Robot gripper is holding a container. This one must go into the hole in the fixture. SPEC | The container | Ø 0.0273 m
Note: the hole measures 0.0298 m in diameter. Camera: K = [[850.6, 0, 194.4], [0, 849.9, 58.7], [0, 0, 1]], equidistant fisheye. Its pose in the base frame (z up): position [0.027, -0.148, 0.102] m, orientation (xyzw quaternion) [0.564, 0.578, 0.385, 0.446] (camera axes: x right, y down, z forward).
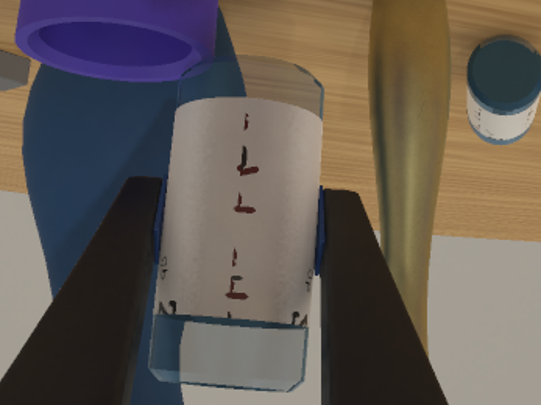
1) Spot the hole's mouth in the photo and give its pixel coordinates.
[113, 52]

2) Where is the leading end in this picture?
[252, 77]

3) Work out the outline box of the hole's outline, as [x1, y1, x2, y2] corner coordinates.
[37, 25, 190, 75]

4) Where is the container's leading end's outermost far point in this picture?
[246, 96]

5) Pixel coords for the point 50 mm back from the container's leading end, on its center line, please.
[228, 346]

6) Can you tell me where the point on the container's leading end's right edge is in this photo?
[313, 83]

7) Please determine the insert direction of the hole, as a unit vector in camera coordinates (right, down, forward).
[0.08, -0.95, 0.30]

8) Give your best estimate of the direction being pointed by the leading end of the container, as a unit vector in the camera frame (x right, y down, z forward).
[0.10, -0.93, 0.35]

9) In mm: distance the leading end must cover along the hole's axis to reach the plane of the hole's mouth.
3 mm

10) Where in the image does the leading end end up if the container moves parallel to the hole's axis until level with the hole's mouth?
[253, 60]

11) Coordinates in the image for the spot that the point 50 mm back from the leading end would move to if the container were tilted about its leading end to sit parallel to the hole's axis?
[233, 346]

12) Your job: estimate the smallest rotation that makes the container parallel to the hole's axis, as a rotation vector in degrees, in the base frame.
[-1, 3, 0]

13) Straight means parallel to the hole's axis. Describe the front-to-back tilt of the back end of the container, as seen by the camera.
Leaning toward the camera

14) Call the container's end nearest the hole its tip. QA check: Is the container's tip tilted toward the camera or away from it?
The tip is tilted 2.6° away from the camera.

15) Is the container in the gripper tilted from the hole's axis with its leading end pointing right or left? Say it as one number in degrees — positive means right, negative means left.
1.1

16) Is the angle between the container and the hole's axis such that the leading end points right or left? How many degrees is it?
Right, 1.1°

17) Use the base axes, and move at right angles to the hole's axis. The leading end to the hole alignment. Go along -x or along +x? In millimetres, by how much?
+x, 1 mm

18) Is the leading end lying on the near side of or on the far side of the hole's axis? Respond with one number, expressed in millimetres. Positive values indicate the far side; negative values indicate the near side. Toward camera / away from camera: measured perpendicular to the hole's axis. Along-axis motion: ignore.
-3

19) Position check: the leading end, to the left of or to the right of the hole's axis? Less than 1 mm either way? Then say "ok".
Right

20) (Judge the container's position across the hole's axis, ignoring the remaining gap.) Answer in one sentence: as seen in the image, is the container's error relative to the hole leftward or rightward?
Its error is rightward.

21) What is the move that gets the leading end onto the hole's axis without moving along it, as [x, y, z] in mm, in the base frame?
[1.0, -26.8, 0.0]
